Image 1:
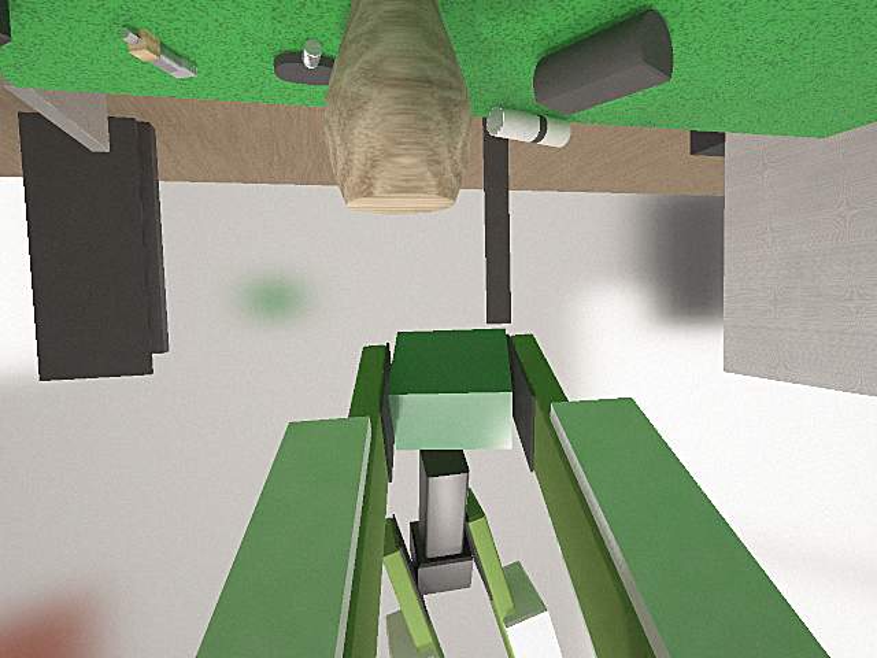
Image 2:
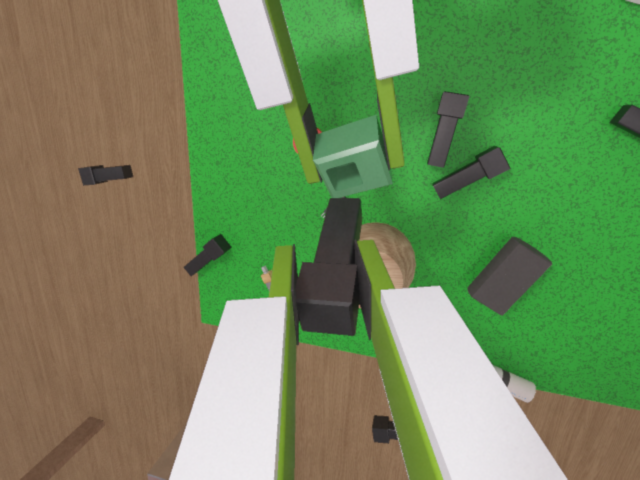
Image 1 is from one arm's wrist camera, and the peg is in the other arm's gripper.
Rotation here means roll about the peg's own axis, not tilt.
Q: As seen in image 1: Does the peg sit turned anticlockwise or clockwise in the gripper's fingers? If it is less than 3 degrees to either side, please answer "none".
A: clockwise
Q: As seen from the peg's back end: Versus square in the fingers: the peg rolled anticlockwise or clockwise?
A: anticlockwise
